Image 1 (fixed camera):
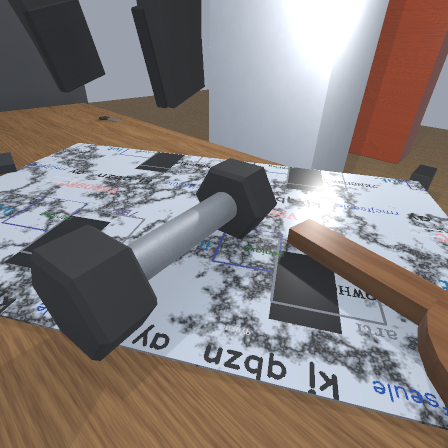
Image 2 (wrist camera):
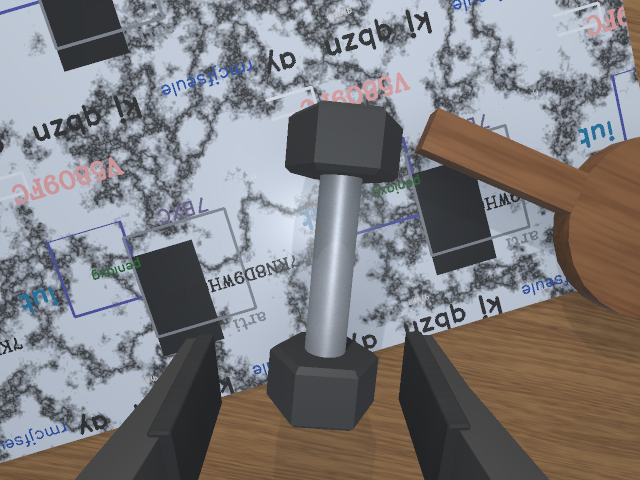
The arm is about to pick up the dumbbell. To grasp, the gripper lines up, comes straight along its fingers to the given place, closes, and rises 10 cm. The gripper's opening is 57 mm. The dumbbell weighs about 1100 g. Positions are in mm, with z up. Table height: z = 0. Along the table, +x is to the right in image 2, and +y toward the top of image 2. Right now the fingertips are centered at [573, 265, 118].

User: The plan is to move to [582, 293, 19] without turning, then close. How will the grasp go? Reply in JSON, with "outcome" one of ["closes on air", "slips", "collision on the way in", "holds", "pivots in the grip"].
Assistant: {"outcome": "holds"}

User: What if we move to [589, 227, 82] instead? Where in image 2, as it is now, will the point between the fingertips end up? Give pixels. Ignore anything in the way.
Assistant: [349, 415]

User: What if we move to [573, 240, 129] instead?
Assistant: [311, 469]

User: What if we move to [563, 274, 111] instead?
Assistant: [281, 333]

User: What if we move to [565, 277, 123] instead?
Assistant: [283, 337]
